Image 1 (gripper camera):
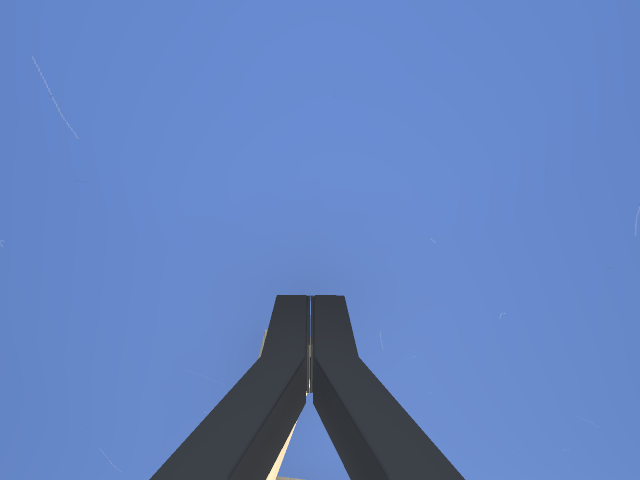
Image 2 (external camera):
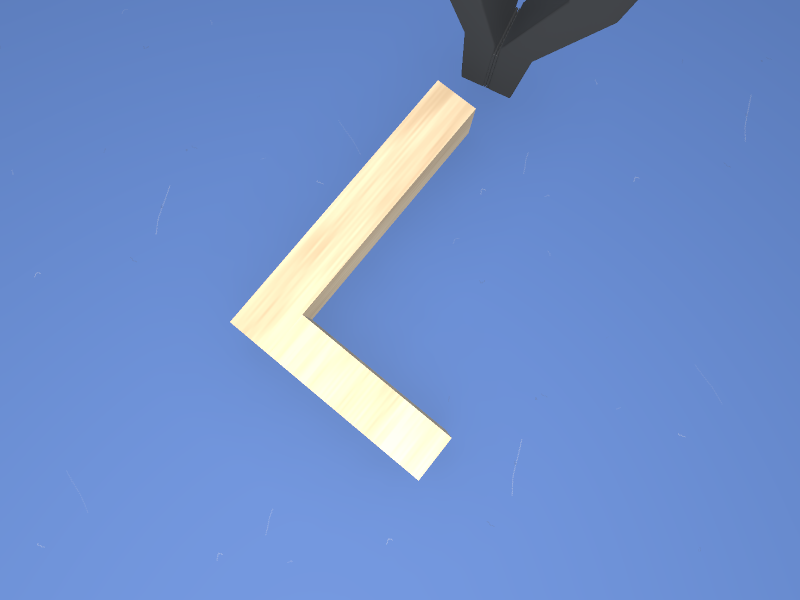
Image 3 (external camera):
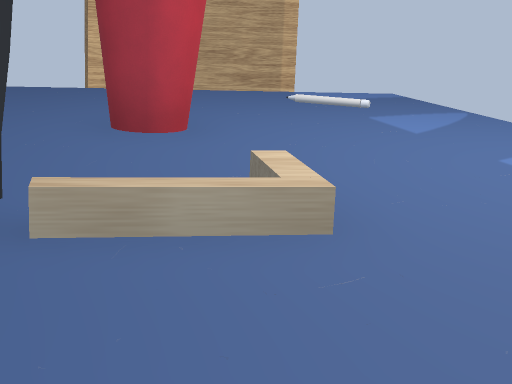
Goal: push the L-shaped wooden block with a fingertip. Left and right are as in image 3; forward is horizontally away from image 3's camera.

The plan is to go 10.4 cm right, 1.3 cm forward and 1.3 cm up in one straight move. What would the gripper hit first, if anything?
The L-shaped wooden block
